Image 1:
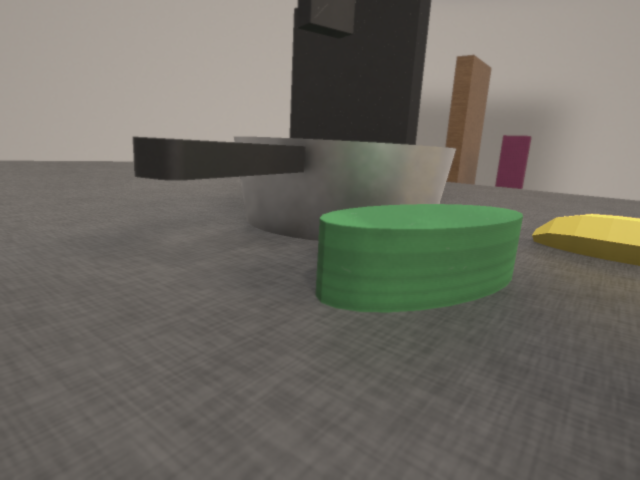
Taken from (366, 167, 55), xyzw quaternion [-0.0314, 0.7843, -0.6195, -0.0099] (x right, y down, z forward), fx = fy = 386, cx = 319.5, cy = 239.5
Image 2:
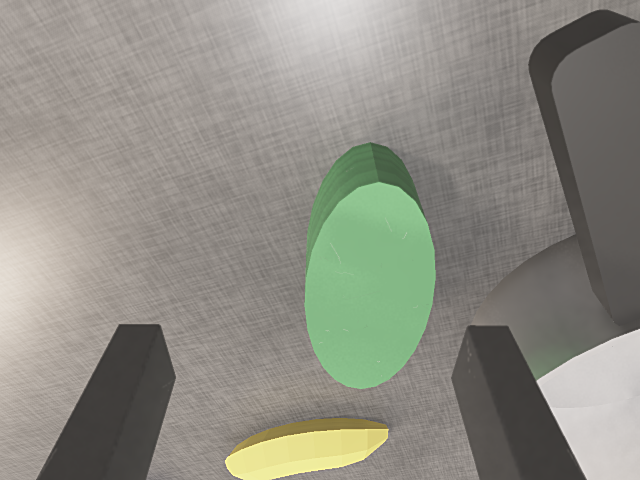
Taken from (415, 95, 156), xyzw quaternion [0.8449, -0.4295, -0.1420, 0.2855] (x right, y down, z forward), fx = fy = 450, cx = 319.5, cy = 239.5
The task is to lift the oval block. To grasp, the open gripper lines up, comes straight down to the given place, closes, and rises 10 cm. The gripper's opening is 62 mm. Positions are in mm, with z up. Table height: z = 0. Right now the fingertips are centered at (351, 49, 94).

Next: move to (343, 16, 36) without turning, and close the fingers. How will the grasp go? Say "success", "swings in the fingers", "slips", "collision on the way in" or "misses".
misses

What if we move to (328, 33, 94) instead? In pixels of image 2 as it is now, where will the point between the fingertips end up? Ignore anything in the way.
(312, 426)

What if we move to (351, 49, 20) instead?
(315, 181)
